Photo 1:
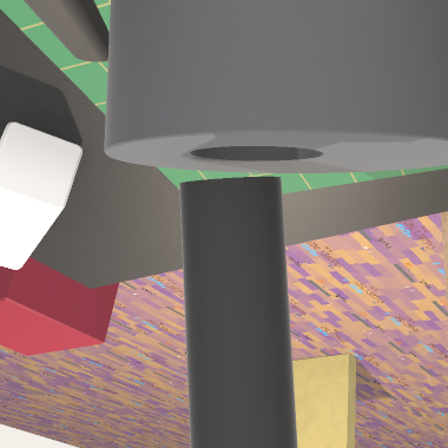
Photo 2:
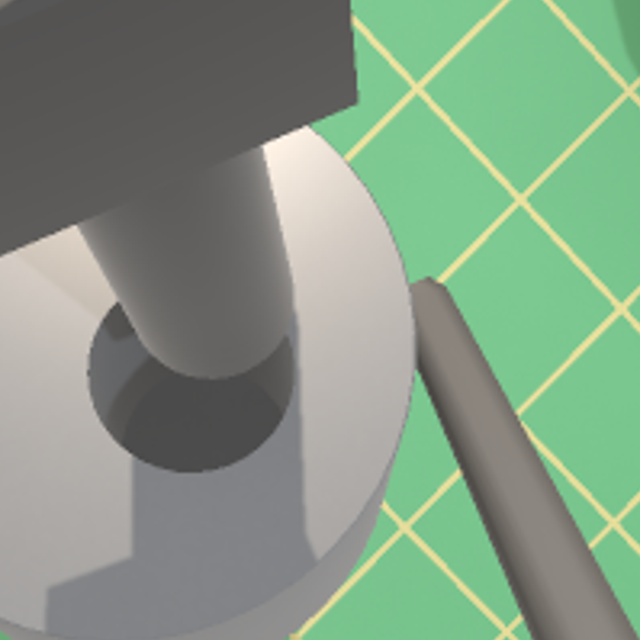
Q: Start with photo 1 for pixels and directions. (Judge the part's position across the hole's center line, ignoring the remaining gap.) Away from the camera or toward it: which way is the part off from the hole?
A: away
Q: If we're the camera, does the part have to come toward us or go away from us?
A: toward us
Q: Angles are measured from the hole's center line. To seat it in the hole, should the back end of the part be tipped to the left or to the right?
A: left
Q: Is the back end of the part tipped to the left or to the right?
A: right
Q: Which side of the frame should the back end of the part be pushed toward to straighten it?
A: Left
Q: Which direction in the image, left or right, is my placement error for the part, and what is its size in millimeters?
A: Left, 3 mm
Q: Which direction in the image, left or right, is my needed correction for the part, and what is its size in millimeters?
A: Right, 3 mm
